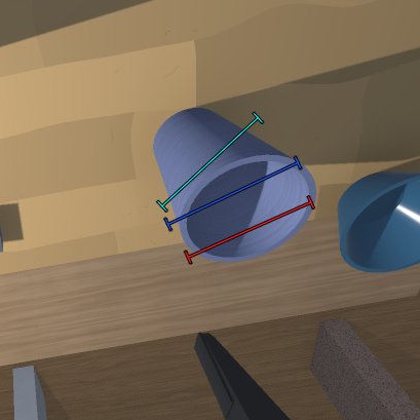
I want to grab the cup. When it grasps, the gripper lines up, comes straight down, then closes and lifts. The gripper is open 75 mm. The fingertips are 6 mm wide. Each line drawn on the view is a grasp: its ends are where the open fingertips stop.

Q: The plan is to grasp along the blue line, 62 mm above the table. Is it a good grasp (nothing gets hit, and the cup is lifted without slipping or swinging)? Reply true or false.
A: true
